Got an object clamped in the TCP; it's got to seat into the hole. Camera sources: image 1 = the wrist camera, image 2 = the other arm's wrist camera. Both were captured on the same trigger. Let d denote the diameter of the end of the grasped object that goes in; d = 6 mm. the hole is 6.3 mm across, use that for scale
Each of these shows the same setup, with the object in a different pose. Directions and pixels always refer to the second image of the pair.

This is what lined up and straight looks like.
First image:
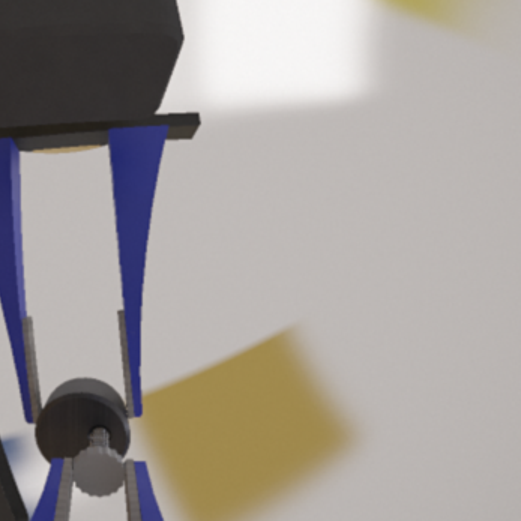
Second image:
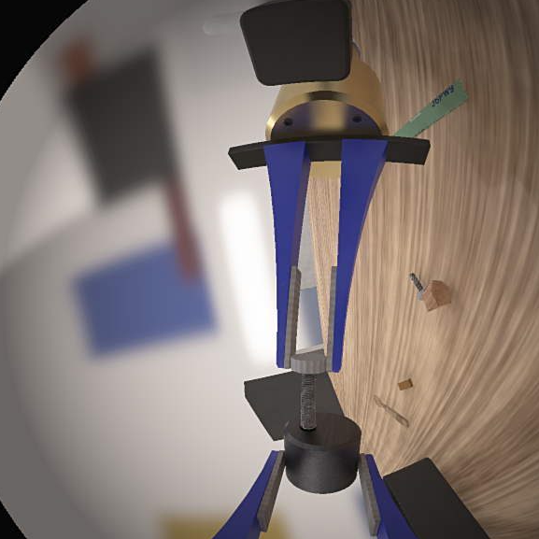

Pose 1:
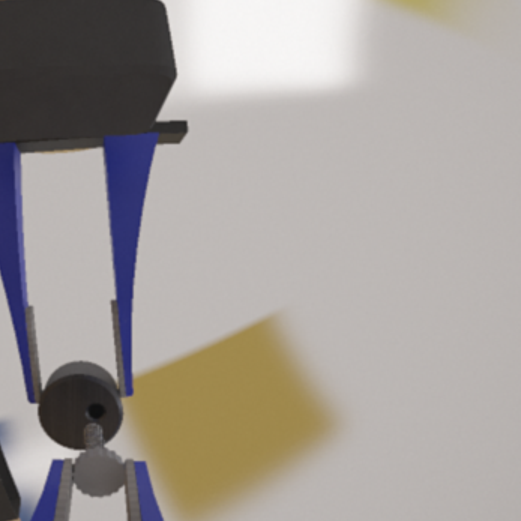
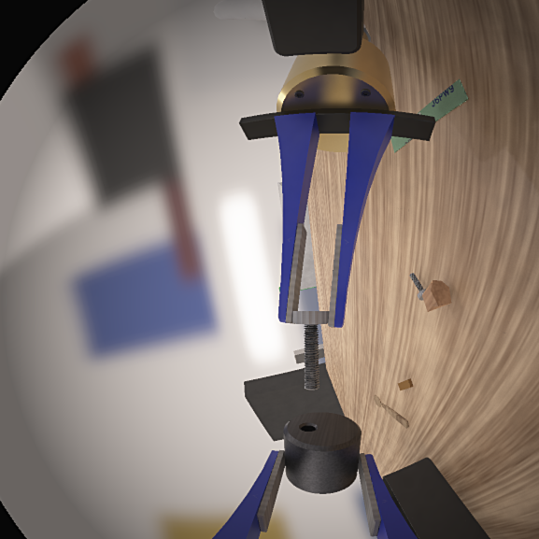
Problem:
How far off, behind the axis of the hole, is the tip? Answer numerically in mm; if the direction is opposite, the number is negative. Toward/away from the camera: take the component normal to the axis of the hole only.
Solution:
-0.3
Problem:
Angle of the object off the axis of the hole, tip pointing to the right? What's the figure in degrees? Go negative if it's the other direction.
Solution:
2
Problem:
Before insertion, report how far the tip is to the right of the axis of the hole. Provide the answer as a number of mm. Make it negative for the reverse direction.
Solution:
1.3
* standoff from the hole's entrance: 18.3 mm

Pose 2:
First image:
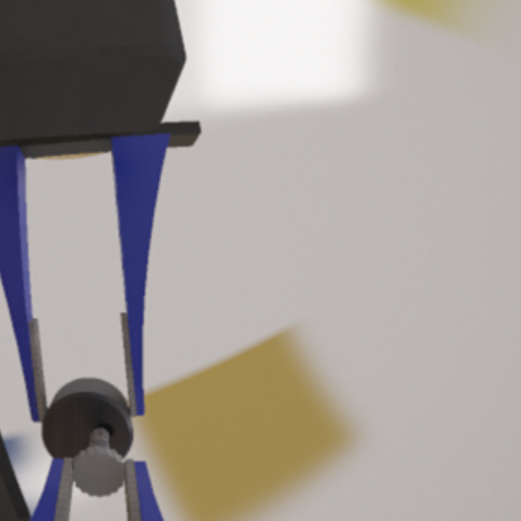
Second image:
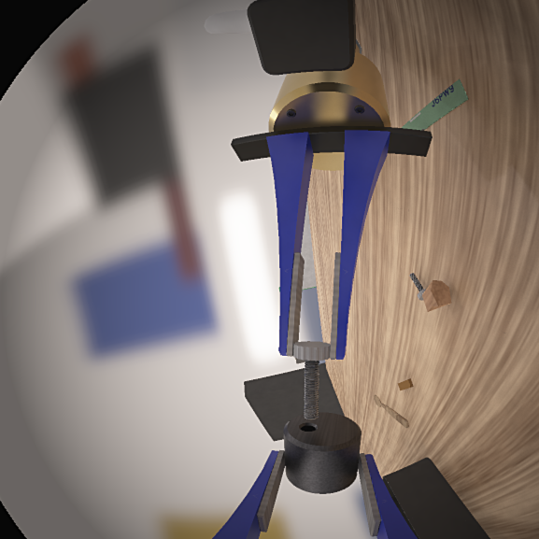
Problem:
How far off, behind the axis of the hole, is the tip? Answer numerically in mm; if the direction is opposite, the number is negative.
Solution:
-1.5
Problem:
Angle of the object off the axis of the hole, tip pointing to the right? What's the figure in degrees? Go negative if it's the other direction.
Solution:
0
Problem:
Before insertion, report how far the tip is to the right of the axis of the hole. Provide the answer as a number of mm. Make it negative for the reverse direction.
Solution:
1.2
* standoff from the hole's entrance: 5.9 mm

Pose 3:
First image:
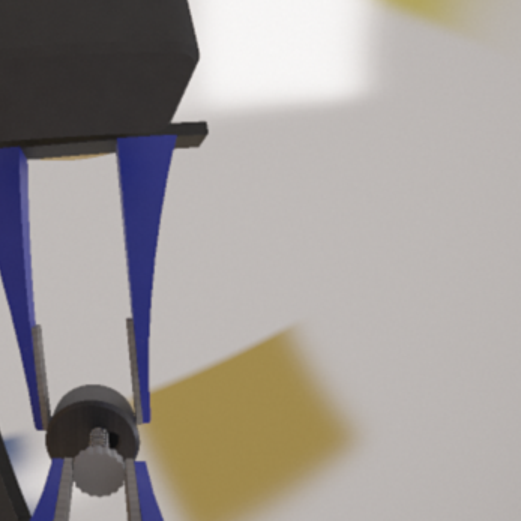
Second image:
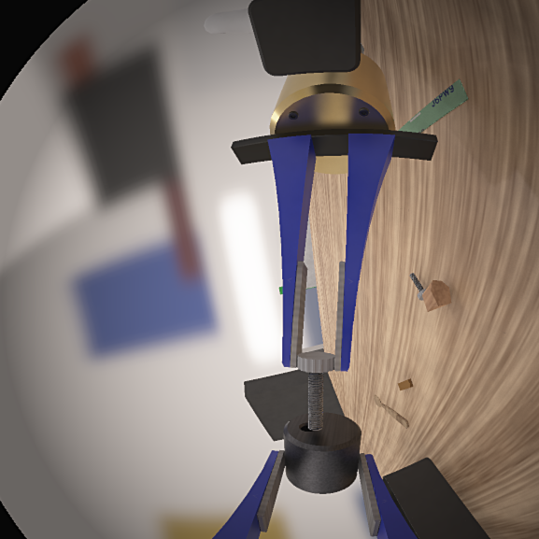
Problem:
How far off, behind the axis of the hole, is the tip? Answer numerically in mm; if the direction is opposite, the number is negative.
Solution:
-3.8
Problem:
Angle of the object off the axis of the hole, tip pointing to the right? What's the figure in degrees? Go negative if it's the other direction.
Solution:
0
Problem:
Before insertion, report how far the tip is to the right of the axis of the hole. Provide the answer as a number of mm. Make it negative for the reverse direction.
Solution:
3.0
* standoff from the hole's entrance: 2.0 mm
